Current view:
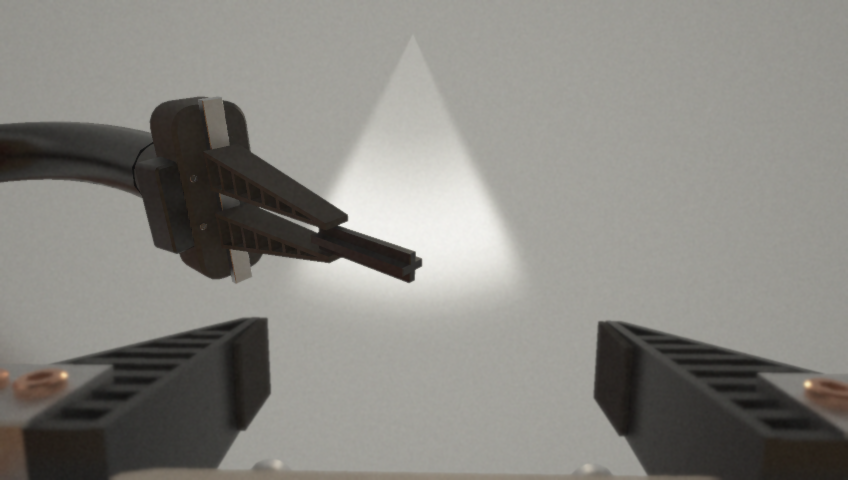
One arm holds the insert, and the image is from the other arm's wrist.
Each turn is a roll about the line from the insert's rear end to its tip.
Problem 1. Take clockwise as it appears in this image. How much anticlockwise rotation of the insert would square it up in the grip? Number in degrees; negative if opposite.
4
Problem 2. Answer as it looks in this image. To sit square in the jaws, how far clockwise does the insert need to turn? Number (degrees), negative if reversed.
-4
